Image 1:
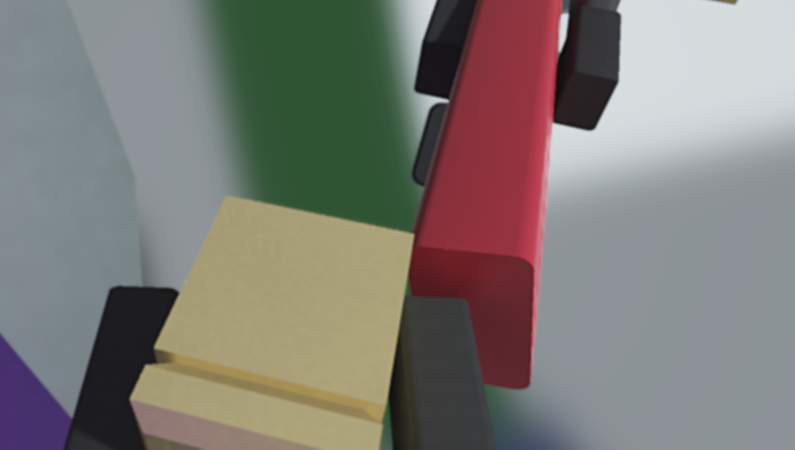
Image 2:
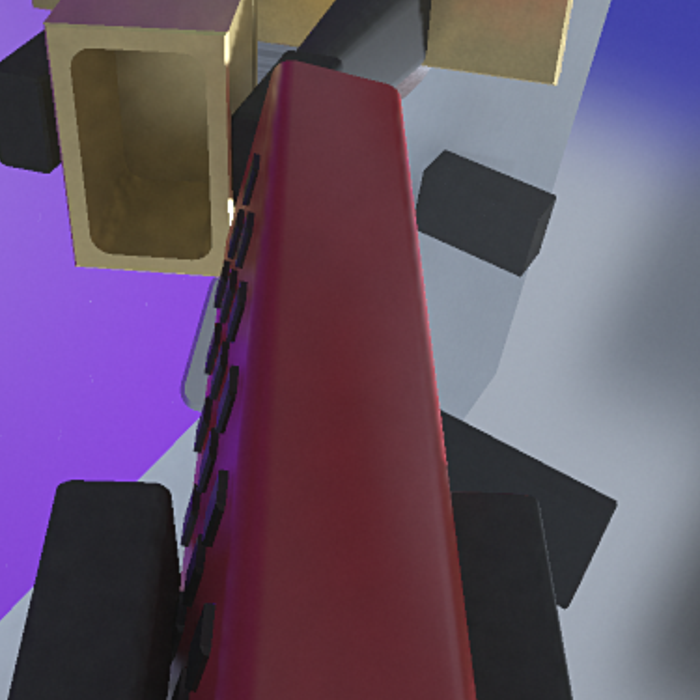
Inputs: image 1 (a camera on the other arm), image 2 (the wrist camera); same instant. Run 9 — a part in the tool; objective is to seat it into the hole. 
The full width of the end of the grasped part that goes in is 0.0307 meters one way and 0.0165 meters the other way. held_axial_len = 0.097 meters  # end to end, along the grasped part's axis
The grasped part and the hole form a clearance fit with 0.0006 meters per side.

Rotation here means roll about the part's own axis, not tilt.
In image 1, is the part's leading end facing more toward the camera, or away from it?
Toward
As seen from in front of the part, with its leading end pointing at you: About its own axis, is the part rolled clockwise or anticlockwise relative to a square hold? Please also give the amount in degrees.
Anticlockwise, 14°
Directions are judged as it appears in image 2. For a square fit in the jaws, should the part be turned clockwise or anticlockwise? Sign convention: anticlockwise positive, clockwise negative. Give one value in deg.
14
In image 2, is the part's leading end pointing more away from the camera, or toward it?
Away
